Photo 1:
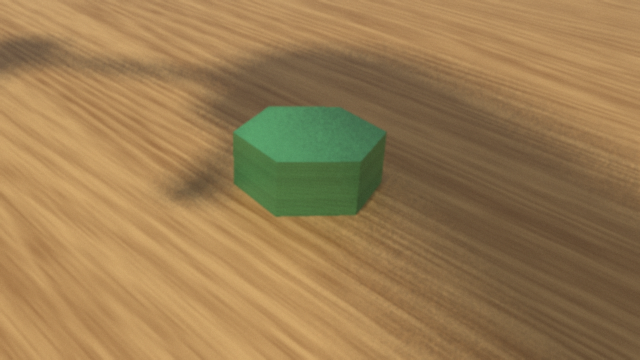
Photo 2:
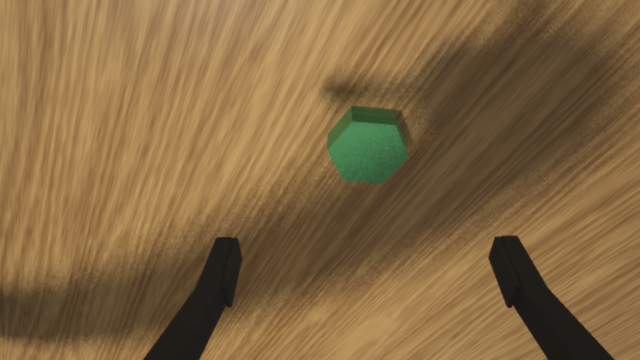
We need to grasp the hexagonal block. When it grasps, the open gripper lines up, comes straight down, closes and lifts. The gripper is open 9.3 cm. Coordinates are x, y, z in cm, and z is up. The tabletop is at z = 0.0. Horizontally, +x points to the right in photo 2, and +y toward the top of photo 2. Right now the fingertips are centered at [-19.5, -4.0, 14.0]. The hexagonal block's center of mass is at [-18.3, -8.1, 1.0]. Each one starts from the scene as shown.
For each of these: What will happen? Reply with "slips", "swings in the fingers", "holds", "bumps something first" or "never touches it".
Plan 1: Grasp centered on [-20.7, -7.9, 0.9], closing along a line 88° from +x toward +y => slips
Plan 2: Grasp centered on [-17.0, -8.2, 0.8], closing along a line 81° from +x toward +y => holds
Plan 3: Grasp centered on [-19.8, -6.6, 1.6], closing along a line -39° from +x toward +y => holds
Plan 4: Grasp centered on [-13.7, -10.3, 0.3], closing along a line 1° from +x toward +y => bumps something first
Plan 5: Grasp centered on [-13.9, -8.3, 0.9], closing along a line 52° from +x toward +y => never touches it
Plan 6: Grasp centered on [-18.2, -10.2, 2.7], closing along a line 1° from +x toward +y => never touches it
